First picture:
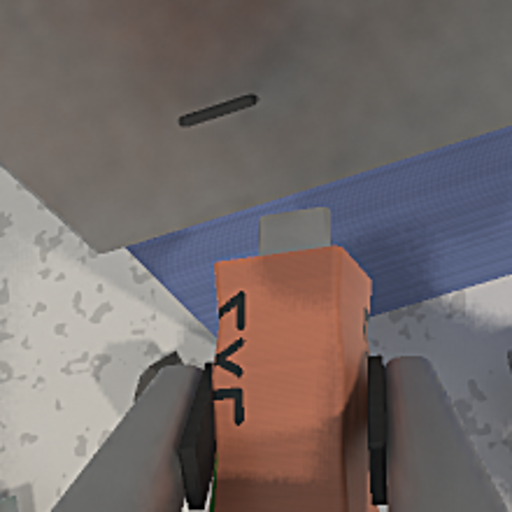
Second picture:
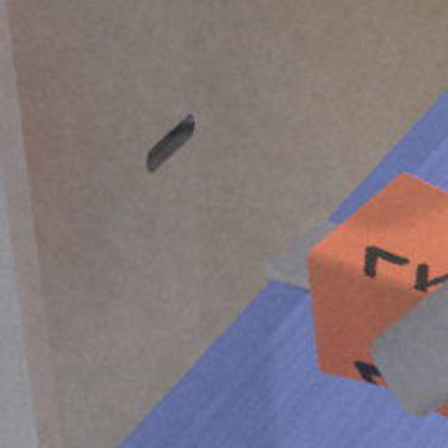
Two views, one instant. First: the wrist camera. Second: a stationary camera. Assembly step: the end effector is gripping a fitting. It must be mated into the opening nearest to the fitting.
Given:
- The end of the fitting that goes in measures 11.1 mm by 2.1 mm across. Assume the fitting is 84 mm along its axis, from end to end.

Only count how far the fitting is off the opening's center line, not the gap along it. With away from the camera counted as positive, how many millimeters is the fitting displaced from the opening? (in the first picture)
12 mm
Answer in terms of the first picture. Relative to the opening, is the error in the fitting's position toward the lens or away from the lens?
Away from the lens
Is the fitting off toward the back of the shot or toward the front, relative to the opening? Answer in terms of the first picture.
Toward the back
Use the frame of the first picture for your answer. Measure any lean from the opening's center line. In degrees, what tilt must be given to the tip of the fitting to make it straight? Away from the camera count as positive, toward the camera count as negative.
+5°
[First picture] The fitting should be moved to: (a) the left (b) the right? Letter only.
a
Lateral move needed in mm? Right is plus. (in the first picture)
-7 mm
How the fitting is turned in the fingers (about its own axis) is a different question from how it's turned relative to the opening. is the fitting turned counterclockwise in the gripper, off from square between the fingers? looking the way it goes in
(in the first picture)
yes
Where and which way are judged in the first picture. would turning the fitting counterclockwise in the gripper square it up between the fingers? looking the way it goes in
no
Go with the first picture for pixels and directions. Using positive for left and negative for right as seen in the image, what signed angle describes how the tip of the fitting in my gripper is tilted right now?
-13°
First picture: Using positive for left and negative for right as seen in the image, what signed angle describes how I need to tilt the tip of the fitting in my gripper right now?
13°
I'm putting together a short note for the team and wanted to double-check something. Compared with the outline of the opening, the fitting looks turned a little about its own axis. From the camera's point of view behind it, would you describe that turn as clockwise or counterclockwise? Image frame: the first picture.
Counterclockwise
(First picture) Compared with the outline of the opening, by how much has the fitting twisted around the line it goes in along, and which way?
Anticlockwise, 7°.
